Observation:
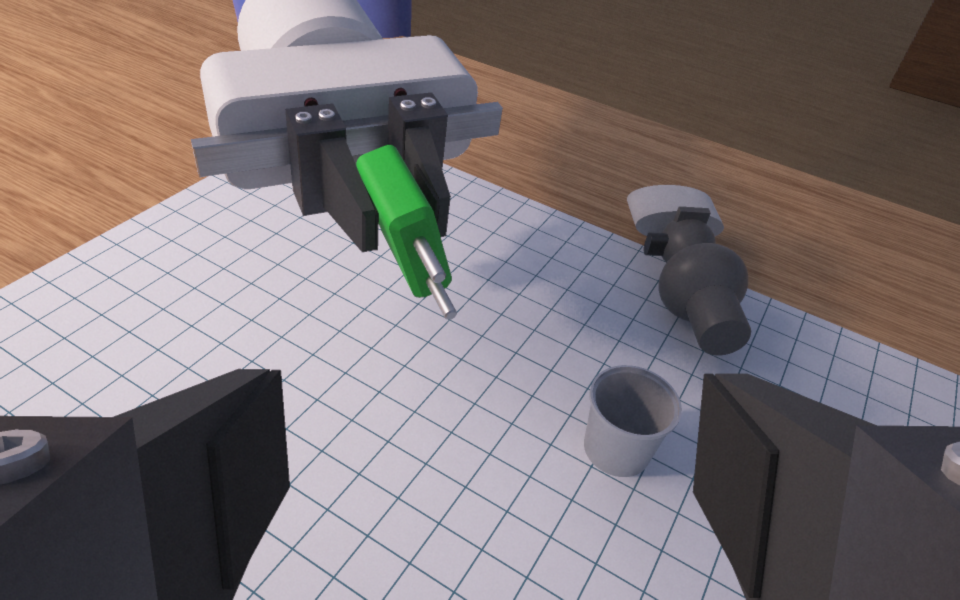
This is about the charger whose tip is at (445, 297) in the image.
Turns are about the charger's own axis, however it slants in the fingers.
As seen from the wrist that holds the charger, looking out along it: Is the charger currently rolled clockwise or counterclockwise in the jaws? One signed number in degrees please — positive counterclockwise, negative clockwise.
-16.8
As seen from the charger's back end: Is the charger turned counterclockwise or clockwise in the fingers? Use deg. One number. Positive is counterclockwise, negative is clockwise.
-16.8
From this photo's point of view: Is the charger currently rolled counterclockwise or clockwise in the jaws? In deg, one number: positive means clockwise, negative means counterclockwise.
-16.8
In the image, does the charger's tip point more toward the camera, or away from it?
toward
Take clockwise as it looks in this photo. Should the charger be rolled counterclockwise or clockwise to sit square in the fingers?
clockwise
